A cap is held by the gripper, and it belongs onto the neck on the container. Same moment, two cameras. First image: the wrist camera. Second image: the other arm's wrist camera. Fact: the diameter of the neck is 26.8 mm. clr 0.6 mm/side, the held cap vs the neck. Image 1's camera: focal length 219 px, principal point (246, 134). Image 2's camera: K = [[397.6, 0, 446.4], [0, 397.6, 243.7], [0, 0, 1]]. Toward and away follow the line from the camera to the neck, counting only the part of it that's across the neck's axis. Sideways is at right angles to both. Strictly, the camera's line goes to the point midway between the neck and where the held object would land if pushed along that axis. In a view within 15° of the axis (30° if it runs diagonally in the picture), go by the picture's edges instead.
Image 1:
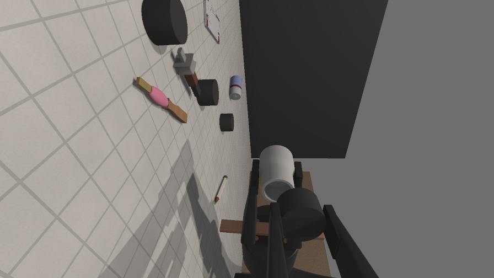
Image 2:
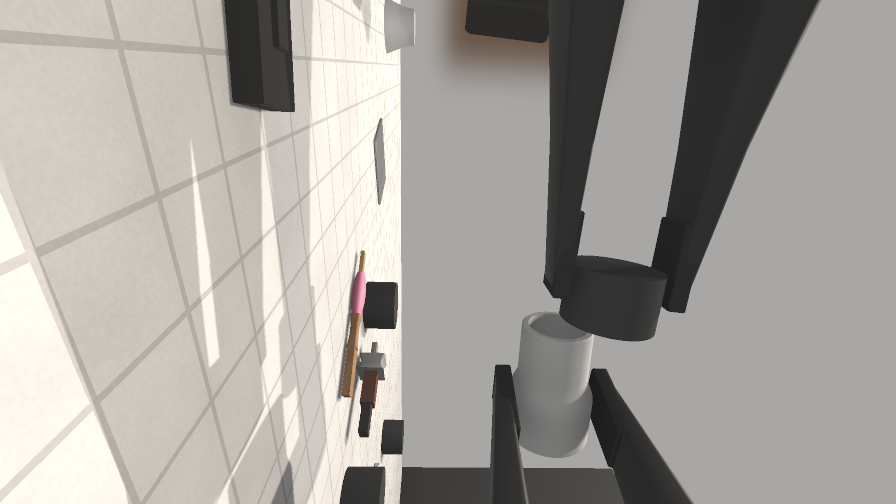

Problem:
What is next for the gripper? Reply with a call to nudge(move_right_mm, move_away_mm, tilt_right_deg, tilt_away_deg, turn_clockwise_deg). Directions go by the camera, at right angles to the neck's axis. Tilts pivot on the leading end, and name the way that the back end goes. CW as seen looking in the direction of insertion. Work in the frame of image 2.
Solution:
nudge(-16.3, 1.0, -3, -4, 0)
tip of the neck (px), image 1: (277, 191)
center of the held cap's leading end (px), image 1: (297, 204)
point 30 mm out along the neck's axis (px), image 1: (279, 222)
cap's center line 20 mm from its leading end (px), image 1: (302, 224)
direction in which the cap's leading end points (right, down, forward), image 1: [0.02, -0.42, 0.91]
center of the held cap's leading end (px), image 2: (605, 321)
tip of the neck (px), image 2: (557, 325)
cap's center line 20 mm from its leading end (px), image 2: (615, 268)
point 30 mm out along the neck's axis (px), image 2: (566, 249)
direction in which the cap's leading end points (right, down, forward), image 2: [-0.11, 0.97, 0.20]
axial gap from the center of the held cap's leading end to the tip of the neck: 5 mm
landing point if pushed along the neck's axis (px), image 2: (603, 335)
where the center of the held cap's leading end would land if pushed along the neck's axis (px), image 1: (296, 199)

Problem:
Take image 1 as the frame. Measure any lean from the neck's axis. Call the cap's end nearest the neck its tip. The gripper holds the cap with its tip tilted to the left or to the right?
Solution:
The tip is tilted to the left.
